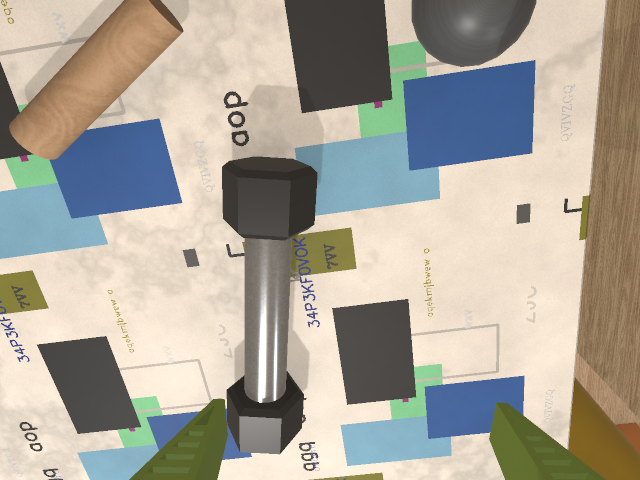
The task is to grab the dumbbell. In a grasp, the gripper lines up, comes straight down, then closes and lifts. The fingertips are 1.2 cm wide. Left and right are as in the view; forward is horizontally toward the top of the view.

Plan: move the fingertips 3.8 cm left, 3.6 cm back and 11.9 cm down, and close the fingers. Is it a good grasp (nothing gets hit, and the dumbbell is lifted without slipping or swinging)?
Yes.

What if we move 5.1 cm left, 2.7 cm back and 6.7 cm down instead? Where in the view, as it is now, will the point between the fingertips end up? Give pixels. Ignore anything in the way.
[227, 348]

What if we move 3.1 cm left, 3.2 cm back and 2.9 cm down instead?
[260, 425]
